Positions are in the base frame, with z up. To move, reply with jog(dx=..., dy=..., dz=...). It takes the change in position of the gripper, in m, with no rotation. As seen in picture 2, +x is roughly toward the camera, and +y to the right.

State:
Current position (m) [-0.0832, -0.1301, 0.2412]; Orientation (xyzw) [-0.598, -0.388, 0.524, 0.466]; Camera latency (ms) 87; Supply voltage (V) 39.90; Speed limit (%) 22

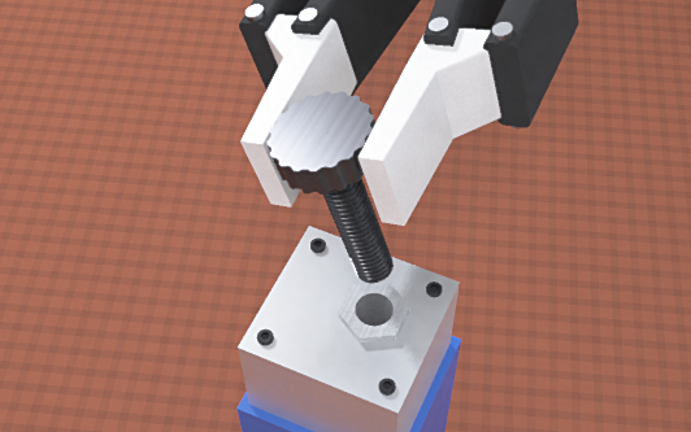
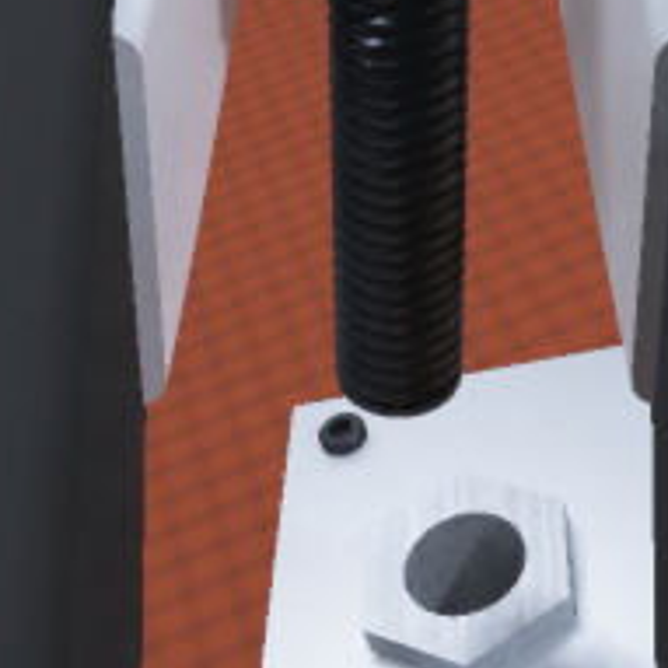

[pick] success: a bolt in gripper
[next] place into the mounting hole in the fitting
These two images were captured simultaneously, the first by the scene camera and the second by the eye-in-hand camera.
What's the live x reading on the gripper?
-0.0832 m

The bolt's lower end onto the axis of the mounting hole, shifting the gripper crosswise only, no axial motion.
jog(dx=0.0001, dy=0.0000, dz=0.0000)

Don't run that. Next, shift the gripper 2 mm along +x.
jog(dx=0.0020, dy=0.0000, dz=0.0000)
